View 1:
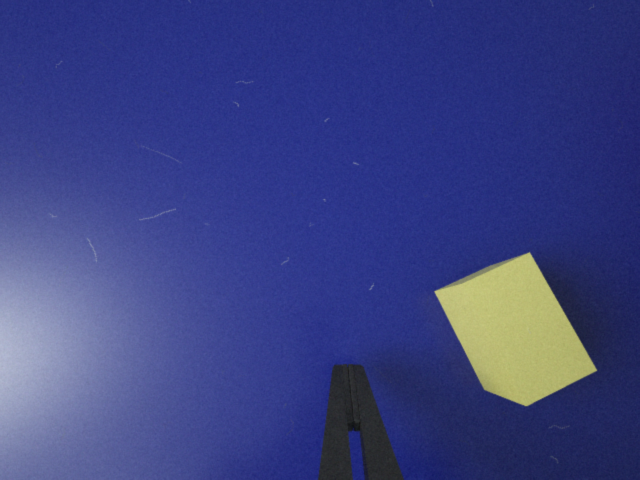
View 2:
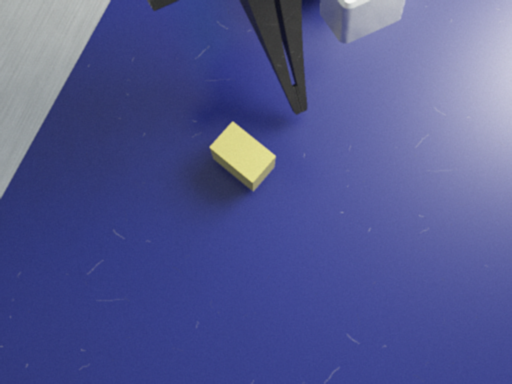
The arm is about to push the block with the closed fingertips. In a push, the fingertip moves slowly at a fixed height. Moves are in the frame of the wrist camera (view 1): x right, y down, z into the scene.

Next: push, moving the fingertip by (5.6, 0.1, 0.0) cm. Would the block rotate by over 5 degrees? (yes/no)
yes

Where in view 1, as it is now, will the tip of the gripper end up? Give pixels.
(519, 371)
